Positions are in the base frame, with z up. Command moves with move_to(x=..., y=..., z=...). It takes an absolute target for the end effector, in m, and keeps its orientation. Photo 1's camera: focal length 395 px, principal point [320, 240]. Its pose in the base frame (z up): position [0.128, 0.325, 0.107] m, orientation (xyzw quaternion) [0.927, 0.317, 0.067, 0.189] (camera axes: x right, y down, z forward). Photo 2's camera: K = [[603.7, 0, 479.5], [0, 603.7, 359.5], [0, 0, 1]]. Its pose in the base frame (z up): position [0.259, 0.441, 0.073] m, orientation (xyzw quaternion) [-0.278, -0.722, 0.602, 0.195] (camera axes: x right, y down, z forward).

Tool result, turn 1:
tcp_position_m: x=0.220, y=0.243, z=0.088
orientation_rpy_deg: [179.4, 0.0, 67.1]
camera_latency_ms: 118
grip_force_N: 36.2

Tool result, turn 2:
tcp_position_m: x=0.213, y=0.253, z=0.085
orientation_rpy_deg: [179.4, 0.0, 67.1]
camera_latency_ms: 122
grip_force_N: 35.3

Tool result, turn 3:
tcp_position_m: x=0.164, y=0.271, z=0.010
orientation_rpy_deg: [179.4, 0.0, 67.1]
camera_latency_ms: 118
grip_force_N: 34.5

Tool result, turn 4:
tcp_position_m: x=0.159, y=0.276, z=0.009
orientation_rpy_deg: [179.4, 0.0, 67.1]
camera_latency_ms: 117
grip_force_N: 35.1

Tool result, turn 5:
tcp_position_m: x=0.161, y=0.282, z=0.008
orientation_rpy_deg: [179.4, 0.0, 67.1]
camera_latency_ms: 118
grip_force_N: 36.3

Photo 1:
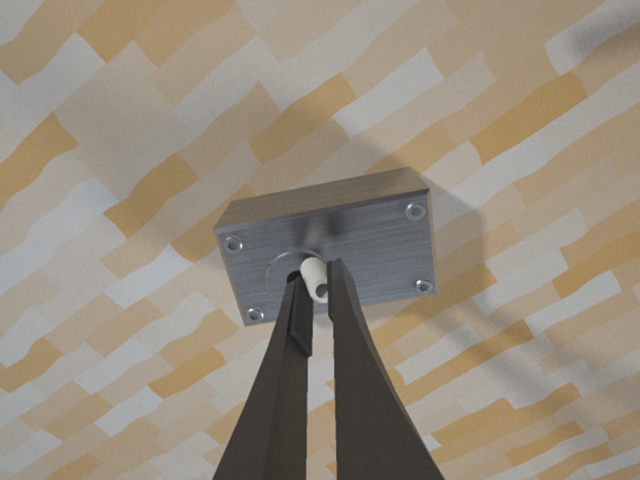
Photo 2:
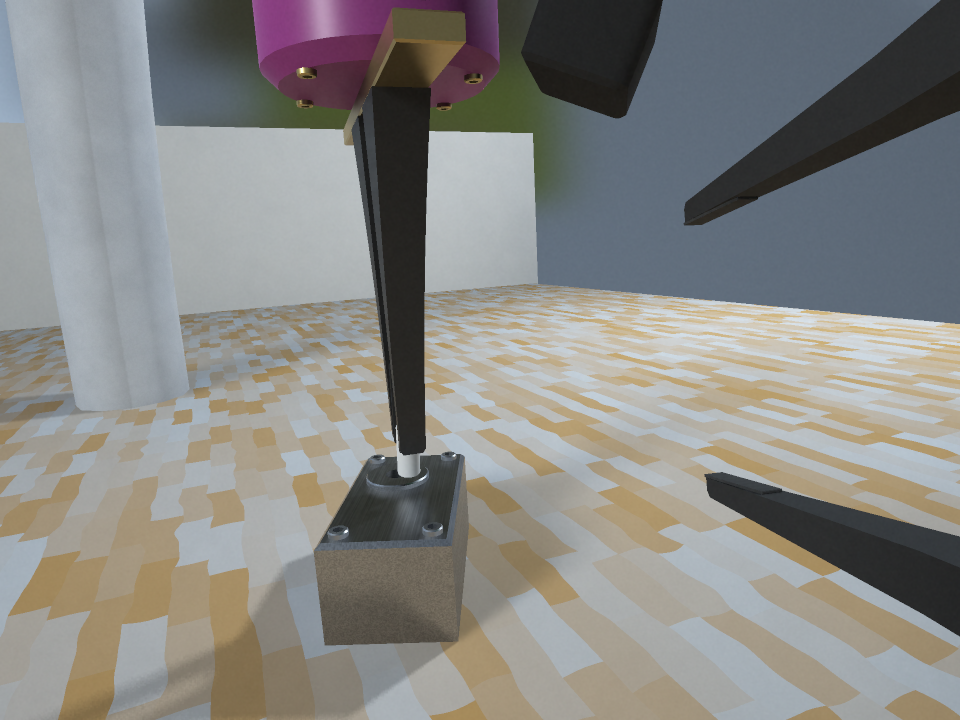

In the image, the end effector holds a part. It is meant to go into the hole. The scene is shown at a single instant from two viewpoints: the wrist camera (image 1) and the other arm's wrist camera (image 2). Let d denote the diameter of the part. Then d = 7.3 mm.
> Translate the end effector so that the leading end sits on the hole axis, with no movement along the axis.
move_to(x=0.161, y=0.275, z=0.008)

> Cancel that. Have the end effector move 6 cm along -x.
move_to(x=0.101, y=0.282, z=0.008)

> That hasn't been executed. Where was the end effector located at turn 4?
x=0.159, y=0.276, z=0.009
